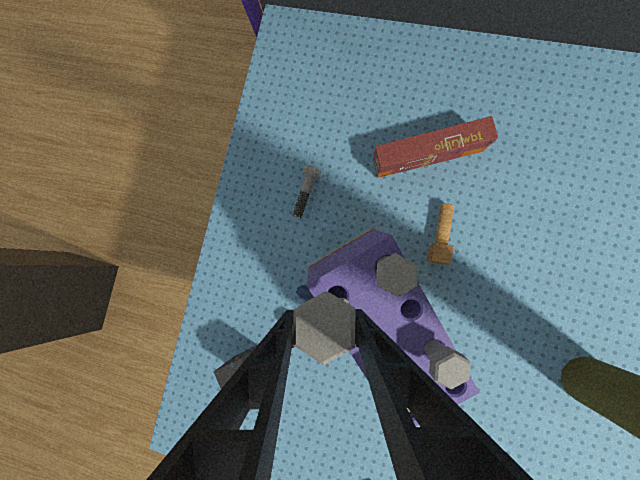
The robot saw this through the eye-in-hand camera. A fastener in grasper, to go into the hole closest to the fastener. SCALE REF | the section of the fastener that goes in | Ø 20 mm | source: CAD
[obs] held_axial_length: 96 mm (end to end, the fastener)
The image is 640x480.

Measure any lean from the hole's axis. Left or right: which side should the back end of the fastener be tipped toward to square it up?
Right
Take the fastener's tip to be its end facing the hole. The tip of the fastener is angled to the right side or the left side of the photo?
It is angled to the right side.
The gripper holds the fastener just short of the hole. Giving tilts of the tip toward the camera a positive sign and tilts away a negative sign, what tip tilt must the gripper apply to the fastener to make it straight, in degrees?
+18°
